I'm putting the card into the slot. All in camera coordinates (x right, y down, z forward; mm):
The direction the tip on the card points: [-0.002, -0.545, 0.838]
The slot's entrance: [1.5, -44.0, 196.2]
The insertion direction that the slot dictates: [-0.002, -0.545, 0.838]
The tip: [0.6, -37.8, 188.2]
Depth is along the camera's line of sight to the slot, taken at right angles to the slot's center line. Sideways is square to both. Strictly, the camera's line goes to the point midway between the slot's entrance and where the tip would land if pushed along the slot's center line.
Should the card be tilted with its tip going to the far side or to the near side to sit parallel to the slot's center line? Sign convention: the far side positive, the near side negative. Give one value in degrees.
0
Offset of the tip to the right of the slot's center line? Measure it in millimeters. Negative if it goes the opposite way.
-1
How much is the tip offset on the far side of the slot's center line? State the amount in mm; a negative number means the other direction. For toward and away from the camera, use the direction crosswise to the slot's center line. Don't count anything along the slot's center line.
1
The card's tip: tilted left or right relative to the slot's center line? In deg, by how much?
0°
